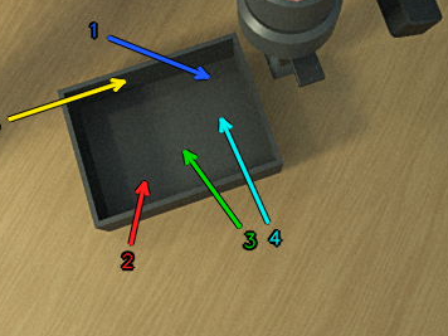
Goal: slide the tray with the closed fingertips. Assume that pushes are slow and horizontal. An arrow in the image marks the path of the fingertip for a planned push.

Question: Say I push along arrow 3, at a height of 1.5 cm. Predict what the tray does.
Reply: It slides along with almost no turn.
